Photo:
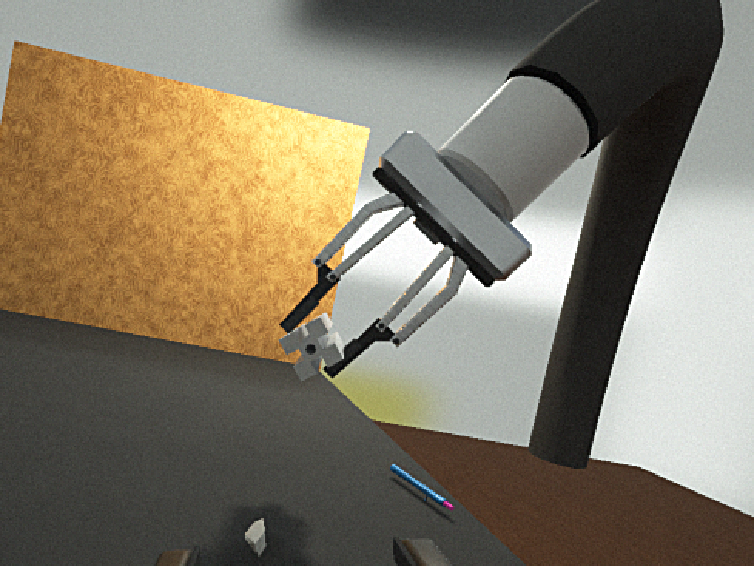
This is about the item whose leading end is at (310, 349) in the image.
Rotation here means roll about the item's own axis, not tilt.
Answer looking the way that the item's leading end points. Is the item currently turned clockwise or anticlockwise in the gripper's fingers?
Anticlockwise
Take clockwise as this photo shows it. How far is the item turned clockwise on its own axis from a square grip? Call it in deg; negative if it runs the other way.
16
